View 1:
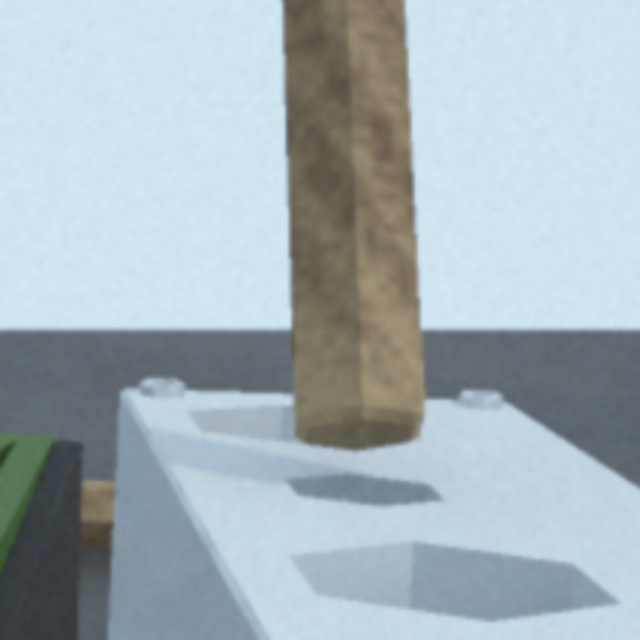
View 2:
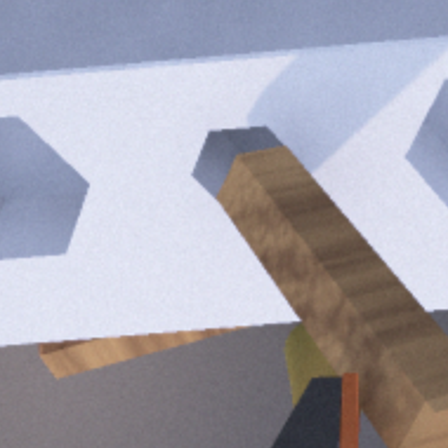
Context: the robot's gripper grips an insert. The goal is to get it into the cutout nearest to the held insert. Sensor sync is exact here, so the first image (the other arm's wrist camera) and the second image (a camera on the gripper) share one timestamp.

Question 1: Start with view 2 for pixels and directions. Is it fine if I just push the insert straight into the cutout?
No. Swing the insert's rear end 24° left and 10° farther from the camera, pivoting on its tip. Turn it 8° counterclockwise, as seen from its rear end. Shift the insert 3 mm left and 1 mm farther from the camera. Then slide it straight in.
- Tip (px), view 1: (359, 435)
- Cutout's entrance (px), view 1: (364, 489)
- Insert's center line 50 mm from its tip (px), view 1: (344, 45)
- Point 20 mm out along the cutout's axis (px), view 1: (374, 318)
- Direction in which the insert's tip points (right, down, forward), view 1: [0.01, 0.95, -0.32]
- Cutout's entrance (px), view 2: (247, 170)
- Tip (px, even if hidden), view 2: (262, 185)
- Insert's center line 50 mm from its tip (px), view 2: (380, 340)
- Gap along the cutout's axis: 6 mm
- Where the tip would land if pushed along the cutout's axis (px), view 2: (265, 167)
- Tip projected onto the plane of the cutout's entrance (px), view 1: (356, 484)
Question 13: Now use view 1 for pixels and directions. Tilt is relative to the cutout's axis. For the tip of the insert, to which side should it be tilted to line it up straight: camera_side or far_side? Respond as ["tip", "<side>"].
["tip", "far_side"]
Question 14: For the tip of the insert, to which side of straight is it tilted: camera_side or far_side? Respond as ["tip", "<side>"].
["tip", "camera_side"]
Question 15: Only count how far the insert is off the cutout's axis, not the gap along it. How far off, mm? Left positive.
1 mm
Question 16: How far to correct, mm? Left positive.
-1 mm
